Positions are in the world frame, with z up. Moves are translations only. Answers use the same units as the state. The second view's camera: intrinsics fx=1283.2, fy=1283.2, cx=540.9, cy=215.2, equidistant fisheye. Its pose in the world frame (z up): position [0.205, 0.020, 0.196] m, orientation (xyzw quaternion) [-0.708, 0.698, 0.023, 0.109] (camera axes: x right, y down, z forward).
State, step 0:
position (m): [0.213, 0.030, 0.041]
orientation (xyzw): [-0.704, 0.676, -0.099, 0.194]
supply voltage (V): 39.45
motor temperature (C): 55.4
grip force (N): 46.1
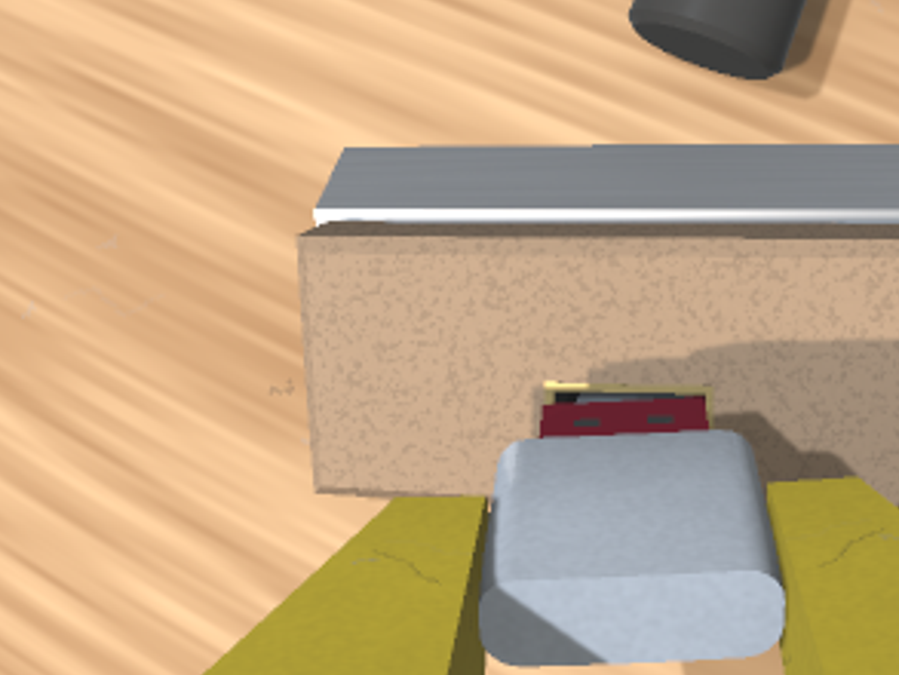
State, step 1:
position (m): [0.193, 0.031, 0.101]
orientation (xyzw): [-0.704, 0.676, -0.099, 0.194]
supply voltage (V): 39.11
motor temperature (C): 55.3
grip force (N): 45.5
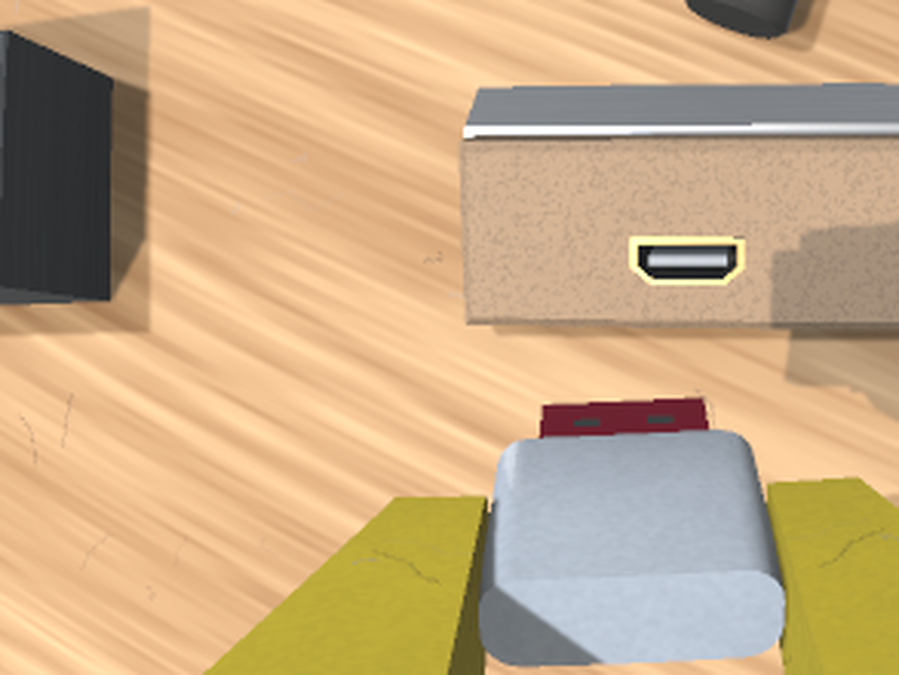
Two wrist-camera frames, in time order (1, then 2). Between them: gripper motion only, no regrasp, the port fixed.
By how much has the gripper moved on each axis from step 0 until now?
[-0.020, 0.001, 0.060]
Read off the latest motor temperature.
55.3 C
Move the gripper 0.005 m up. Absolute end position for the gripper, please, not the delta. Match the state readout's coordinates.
[0.193, 0.031, 0.106]
